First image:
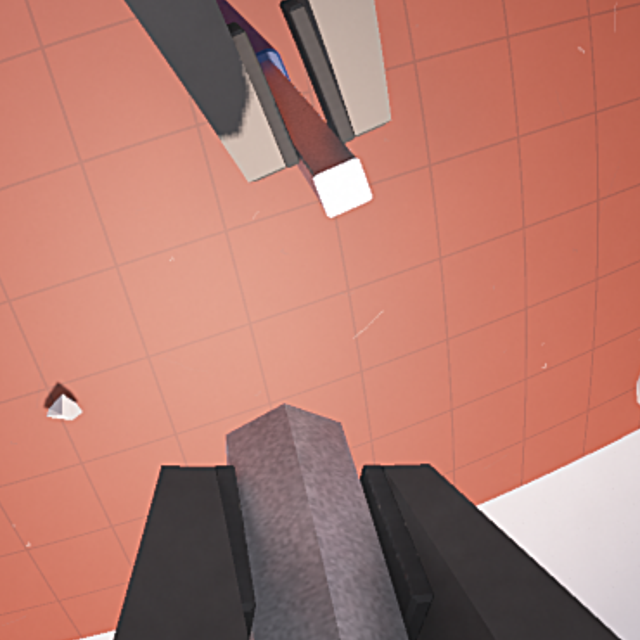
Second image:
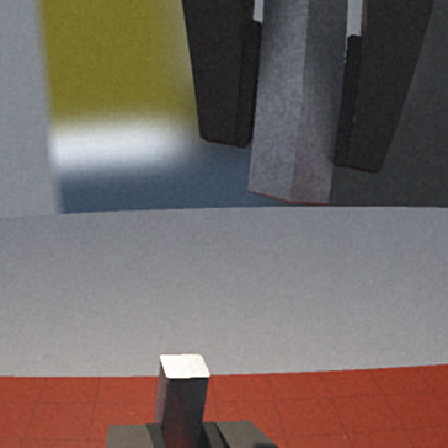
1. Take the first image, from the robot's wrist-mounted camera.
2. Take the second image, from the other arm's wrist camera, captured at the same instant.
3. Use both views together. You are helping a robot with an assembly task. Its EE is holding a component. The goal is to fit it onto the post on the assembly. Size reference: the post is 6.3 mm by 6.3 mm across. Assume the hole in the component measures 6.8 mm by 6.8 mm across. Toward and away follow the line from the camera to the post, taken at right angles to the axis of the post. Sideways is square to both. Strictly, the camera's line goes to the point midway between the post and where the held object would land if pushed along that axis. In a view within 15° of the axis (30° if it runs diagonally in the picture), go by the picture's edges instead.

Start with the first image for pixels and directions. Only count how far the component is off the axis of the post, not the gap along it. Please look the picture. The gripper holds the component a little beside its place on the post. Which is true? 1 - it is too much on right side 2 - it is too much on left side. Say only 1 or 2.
2

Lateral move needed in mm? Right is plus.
20.2 mm

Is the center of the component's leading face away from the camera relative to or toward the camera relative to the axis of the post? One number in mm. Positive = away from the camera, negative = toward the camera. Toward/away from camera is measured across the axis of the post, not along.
16.8

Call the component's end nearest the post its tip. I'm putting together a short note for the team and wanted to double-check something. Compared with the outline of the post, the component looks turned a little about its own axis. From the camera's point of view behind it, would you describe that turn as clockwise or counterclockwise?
Clockwise

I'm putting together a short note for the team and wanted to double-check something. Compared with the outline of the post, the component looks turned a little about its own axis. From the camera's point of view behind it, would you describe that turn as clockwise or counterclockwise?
Clockwise

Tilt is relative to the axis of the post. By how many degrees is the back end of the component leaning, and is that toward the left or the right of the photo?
2°, toward the left.

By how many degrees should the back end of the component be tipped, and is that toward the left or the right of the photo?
2°, toward the right.
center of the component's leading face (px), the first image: (282, 451)
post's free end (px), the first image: (343, 188)
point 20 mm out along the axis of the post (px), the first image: (393, 260)
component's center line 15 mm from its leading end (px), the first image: (304, 547)
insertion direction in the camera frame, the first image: [-0.06, -0.47, 0.88]
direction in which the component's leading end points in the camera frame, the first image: [-0.02, -0.48, 0.88]
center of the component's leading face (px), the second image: (286, 194)
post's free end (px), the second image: (184, 365)
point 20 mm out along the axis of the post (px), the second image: (197, 233)
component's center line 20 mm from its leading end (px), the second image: (299, 76)
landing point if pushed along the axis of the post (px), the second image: (269, 316)
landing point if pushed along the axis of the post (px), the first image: (252, 345)
